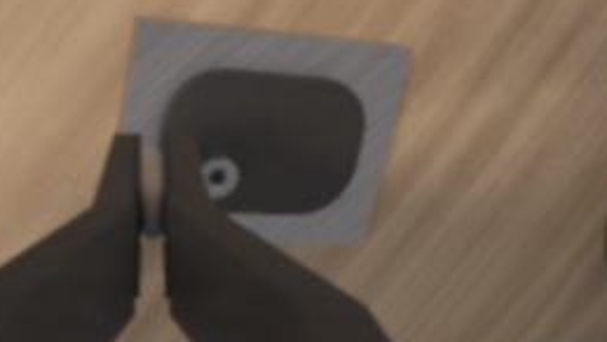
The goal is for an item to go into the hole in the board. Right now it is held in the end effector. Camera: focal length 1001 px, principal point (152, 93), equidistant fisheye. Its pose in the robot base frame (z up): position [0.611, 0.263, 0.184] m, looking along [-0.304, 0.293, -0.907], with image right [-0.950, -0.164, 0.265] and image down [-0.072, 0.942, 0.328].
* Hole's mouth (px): (218, 178)
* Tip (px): (152, 155)
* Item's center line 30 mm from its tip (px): (152, 224)
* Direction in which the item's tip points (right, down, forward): [0.00, -0.30, 0.95]
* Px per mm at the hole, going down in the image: 4.5
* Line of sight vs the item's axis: 21°
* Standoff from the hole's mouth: 9.0 mm

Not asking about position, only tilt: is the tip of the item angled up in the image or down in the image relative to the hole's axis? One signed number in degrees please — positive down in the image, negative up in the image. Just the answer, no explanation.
2

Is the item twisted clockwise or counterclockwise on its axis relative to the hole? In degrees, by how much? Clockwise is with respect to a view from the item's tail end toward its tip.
Can't tell exactly from this view: somewhere between 9° clockwise and 23° counterclockwise. A closer look or another angle would help.

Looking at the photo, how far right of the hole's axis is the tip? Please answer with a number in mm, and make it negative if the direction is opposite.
-16.1

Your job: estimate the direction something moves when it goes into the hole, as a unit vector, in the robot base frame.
[0.00, 0.00, -1.00]

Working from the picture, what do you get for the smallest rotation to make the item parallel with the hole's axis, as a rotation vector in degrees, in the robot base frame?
[0, -16, 0]

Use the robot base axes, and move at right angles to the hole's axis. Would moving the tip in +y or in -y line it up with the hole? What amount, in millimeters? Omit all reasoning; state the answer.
+y, 7.8 mm

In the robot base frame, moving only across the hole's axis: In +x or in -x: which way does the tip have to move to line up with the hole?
-x

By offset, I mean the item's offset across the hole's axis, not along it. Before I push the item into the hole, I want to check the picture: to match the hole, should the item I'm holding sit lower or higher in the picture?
lower

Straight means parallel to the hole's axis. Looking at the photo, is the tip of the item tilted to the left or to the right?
To the right.

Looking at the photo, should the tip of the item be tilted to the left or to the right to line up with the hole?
To the left.
